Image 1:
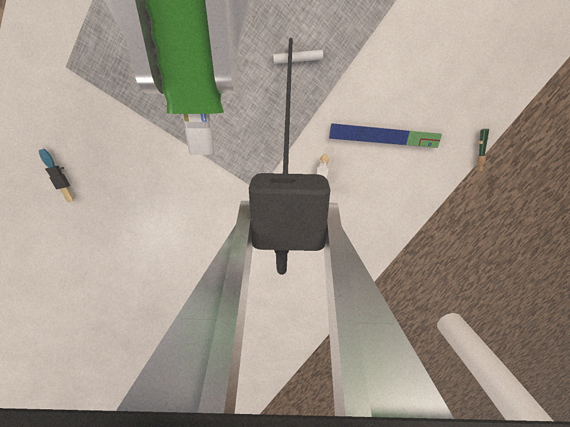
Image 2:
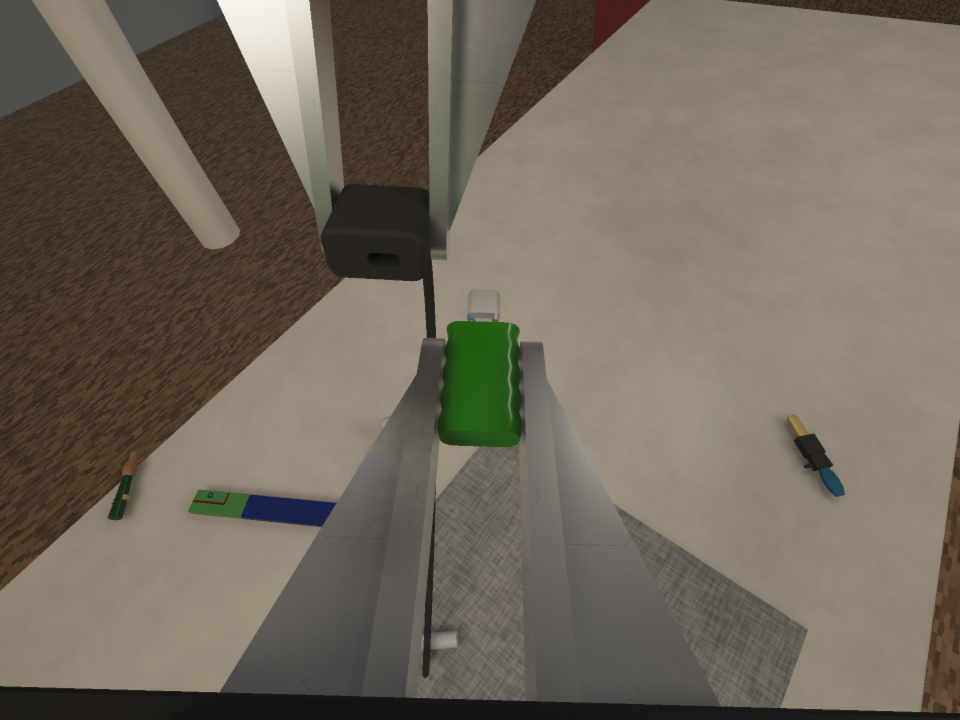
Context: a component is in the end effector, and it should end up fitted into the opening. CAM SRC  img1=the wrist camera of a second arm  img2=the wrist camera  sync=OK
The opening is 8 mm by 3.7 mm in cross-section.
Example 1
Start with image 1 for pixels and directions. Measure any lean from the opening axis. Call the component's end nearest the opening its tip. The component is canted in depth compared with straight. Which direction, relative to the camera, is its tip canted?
Toward the camera

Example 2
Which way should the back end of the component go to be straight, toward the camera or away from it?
Toward the camera, by 3°.

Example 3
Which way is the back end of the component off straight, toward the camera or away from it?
Away from the camera, by 3°.

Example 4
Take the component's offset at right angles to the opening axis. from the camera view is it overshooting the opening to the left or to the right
to the left

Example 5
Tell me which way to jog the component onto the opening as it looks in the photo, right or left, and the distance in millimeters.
Right, 23.7 millimeters

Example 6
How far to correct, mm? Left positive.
-23.7 mm

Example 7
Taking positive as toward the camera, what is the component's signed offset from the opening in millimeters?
-7.5 mm

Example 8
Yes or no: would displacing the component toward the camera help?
Yes
